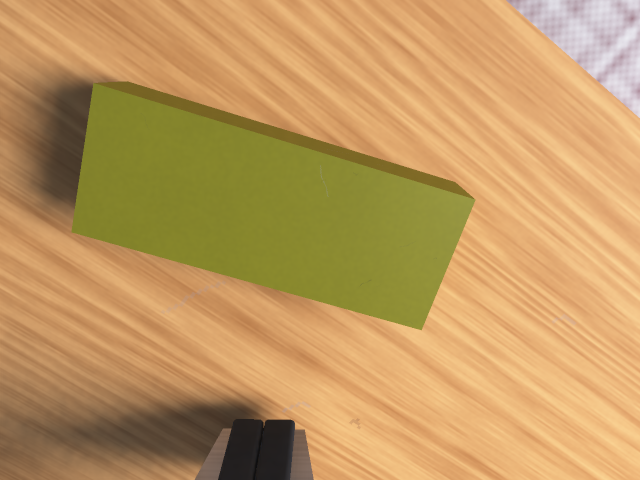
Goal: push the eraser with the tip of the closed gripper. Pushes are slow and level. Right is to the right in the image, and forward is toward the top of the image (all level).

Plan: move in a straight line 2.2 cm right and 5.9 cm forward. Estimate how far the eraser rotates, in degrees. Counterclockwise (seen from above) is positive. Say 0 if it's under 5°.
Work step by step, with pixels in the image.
The push goes from (265, 455) to (413, 99).
In the image, it goes mostly up.
The center of mass is at (274, 205).
The push's line passes right of the center of mass.
Pushing up, right of the center of mass, turns it counterclockwise.
Answer: 62
